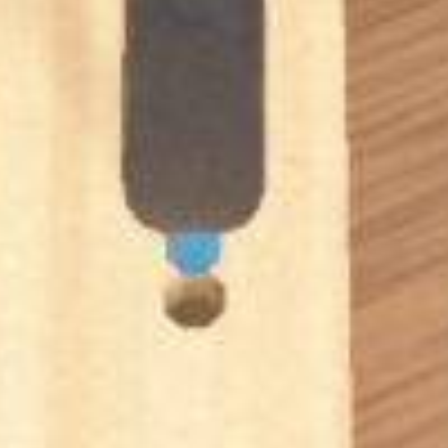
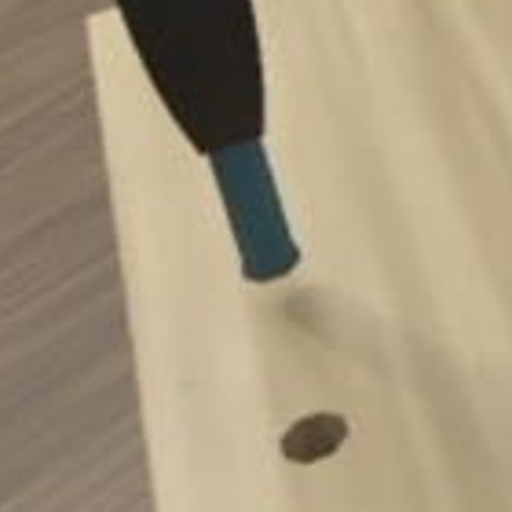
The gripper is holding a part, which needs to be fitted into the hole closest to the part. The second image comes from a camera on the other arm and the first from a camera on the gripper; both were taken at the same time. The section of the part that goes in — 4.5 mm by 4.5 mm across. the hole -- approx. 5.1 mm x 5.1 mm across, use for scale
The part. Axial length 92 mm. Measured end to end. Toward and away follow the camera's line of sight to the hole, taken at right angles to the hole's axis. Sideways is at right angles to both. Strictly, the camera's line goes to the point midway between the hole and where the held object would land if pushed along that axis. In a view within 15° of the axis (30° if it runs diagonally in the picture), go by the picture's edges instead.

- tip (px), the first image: (192, 249)
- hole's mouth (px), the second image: (271, 261)
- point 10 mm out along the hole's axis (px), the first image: (194, 256)
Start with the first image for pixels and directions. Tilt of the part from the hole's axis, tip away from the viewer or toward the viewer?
away
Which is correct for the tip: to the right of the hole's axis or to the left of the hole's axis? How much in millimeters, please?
0 mm
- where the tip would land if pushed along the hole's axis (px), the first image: (193, 261)
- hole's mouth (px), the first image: (194, 298)
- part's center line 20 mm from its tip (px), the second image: (209, 66)
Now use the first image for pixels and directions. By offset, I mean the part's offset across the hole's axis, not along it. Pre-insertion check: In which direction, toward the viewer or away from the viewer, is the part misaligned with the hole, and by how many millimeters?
Away from the viewer, 3 mm
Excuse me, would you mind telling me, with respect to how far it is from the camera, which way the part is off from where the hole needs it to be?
Too far from the camera
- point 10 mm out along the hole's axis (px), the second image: (243, 172)
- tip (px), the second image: (269, 258)
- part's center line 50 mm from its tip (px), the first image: (194, 1)
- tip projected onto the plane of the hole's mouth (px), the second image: (277, 283)
